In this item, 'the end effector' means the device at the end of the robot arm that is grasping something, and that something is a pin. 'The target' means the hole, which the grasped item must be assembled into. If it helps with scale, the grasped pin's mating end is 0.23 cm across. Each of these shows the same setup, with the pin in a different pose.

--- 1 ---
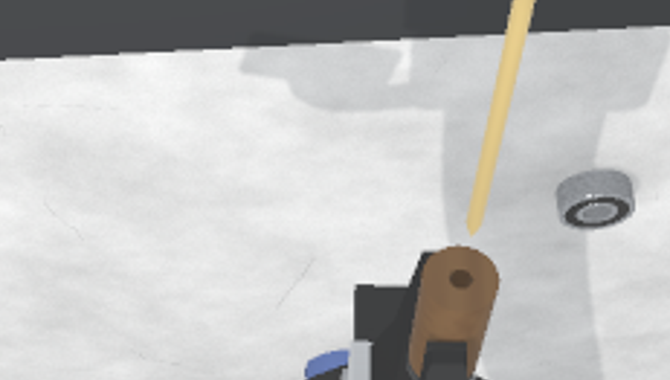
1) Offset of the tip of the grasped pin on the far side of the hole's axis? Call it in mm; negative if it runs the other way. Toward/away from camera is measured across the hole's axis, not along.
-0.1
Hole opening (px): (461, 278)
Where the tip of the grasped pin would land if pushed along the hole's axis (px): (461, 279)

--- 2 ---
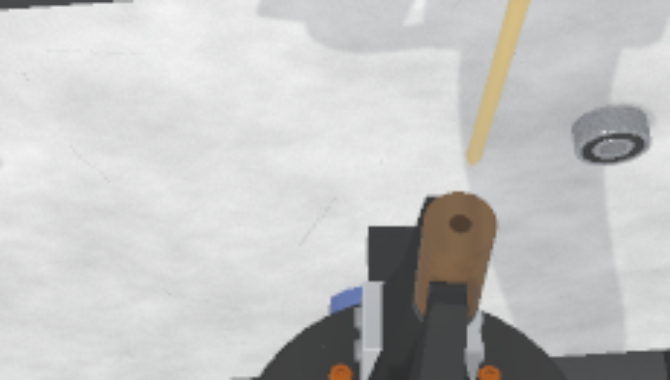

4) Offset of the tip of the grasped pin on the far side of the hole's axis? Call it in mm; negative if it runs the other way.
-0.1
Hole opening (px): (460, 223)
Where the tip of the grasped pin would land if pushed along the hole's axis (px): (460, 223)

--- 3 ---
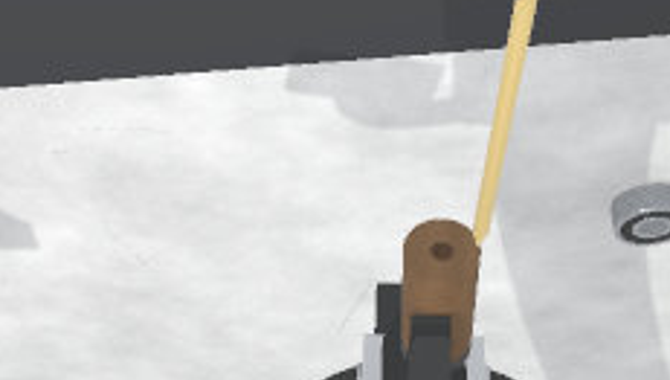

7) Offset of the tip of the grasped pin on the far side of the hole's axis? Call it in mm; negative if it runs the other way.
-4.8
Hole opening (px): (441, 250)
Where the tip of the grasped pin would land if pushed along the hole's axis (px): (474, 279)

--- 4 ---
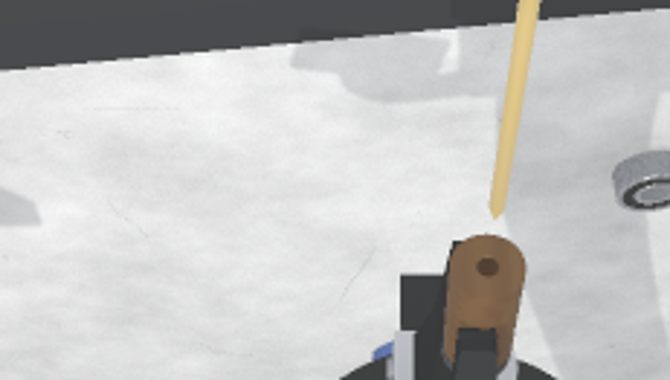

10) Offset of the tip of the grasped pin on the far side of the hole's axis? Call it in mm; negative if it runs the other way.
0.0
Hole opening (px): (487, 266)
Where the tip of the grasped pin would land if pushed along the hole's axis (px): (488, 266)
